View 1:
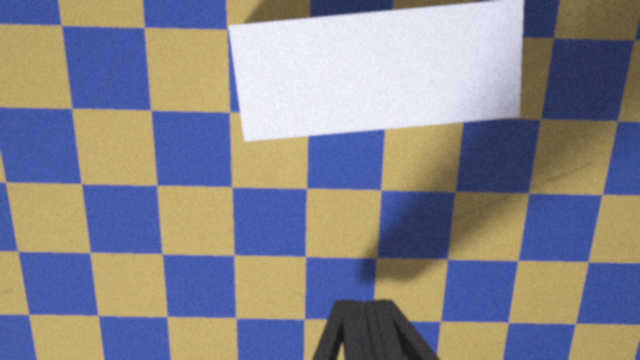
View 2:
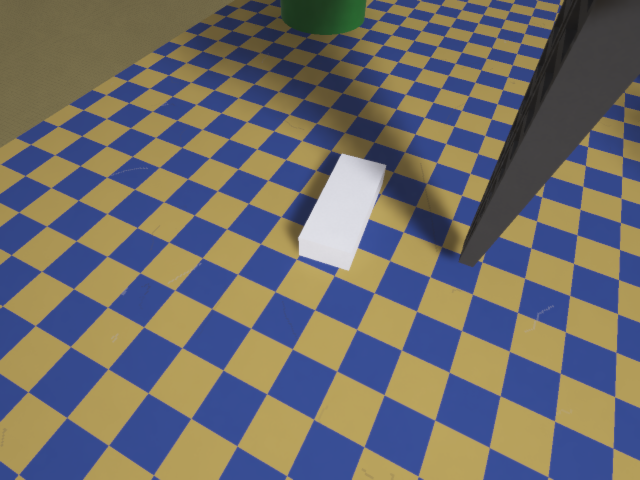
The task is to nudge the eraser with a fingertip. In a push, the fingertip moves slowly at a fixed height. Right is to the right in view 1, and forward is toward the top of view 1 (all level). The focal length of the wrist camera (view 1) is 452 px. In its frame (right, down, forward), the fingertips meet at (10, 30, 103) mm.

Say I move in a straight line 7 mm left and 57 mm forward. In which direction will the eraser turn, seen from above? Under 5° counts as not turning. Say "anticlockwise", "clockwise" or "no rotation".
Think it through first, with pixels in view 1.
The push goes from (363, 310) to (333, 50).
In view 1, it goes mostly up.
The center of mass is at (374, 71).
The push's line passes left of the center of mass.
Pushing up, left of the center of mass, turns it clockwise.
Answer: clockwise
